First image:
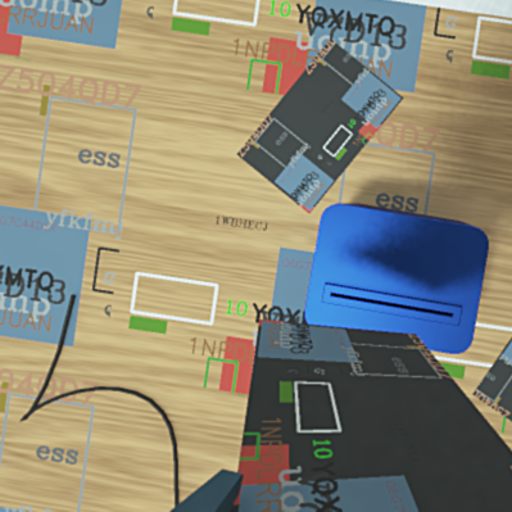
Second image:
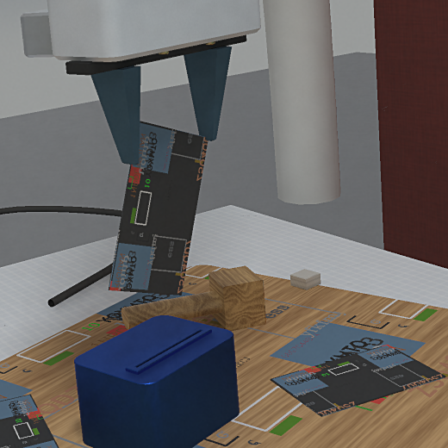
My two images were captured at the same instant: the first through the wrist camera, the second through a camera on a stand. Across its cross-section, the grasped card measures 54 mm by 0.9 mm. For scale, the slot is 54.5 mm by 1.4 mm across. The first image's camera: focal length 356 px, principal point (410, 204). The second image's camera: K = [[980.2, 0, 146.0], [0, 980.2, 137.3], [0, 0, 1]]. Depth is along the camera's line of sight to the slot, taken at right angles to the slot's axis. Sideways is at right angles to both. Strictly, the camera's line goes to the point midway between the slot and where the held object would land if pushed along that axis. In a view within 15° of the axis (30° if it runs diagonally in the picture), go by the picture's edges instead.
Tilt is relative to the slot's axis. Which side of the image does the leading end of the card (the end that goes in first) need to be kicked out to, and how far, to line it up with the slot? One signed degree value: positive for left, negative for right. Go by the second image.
-15°

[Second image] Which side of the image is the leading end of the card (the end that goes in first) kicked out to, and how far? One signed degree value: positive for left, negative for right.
15°

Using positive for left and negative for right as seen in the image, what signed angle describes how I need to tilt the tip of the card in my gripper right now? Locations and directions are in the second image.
-15°

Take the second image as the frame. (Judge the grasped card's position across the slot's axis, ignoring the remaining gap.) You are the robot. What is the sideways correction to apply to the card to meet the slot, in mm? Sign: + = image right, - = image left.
+9.8 mm

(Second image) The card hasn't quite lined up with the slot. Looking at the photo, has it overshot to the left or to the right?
It has overshot to the left.

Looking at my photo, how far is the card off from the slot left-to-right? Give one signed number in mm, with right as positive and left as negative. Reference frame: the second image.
-9.8 mm

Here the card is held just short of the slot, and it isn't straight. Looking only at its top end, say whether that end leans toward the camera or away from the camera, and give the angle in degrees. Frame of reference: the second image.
Away from the camera, 15°

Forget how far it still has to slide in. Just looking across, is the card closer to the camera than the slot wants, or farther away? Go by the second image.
closer

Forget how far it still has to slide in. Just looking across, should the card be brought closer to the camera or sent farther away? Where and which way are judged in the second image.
farther away

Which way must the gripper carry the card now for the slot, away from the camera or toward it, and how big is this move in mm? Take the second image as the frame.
Away from the camera, 10.6 mm.
